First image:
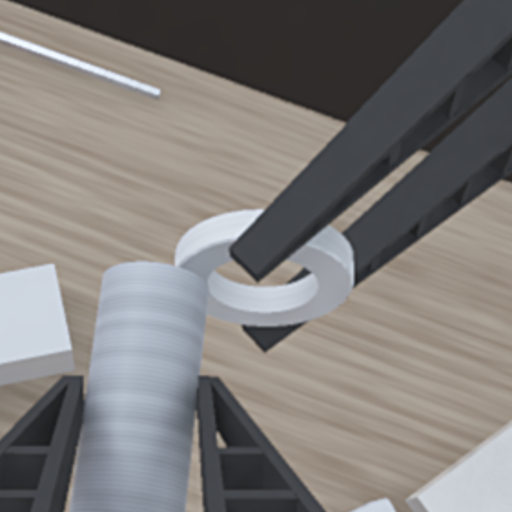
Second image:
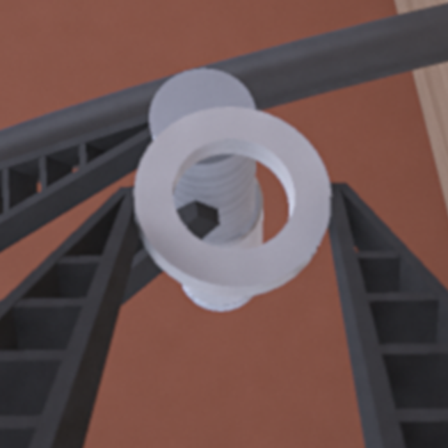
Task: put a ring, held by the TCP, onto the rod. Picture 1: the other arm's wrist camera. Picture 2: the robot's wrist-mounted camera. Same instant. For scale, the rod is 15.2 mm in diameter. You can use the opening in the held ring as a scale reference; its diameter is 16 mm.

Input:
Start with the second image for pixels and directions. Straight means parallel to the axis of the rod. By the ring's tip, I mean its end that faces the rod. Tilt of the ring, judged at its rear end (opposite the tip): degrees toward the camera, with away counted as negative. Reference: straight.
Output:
-2°
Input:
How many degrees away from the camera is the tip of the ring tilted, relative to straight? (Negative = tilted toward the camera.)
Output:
-2°
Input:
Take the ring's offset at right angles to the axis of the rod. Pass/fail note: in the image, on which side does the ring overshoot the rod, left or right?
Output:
Right
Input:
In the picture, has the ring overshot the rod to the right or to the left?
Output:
It has overshot to the right.
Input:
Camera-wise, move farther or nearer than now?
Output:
Farther
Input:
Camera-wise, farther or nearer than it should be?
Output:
Nearer
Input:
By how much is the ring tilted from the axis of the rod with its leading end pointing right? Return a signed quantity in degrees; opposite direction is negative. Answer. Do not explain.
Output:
-6
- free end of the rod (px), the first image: (155, 284)
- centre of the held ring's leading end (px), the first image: (262, 286)
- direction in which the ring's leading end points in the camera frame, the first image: [-0.07, 0.91, -0.40]
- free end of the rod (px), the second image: (202, 115)
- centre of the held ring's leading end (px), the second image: (231, 206)
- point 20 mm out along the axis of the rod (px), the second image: (194, 43)
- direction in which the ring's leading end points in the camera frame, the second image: [-0.11, 0.38, 0.92]
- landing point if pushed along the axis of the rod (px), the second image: (231, 212)
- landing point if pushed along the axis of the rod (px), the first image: (261, 301)
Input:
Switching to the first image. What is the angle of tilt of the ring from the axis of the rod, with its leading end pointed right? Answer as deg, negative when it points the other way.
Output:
+2
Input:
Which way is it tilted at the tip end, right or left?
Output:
right
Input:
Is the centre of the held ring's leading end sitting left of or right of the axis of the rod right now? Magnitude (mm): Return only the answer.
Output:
right, 15 mm
